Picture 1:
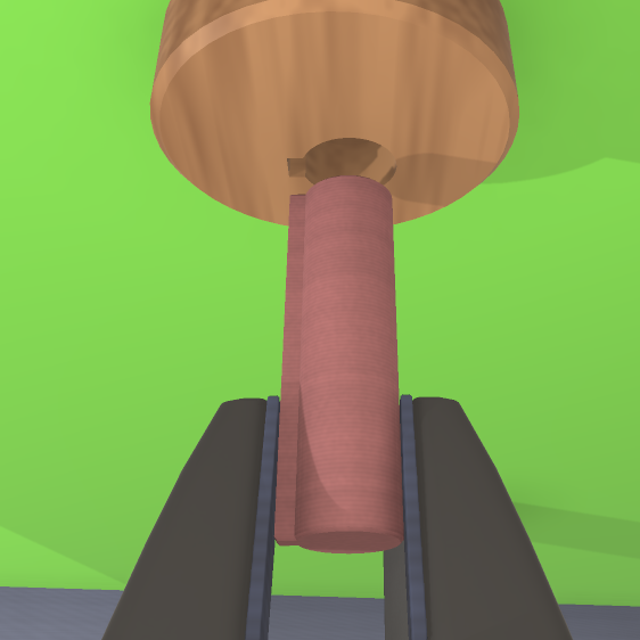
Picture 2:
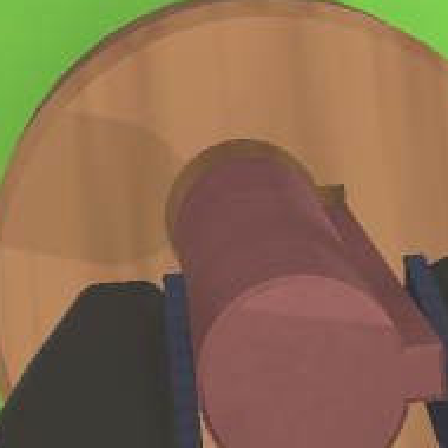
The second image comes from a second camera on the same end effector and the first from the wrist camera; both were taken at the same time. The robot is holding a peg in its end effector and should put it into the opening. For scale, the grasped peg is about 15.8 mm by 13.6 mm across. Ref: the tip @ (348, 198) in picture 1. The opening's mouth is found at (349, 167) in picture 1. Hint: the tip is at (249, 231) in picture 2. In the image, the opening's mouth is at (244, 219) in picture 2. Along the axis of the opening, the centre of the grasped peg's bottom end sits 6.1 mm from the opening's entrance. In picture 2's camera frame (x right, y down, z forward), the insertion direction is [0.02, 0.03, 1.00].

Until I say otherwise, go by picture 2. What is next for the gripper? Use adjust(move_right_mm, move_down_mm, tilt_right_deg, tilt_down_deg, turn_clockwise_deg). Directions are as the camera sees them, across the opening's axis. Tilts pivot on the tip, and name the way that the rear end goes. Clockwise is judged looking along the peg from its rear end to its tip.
adjust(-0.1, 0.0, 0, 0, 0)
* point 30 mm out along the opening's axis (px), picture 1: (349, 340)
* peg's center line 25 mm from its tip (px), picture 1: (348, 347)
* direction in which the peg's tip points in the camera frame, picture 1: [0.00, -0.83, 0.56]
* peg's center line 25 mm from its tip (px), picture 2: (271, 292)
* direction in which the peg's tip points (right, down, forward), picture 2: [0.02, 0.03, 1.00]
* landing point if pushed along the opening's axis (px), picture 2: (245, 218)
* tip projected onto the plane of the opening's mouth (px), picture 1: (348, 167)
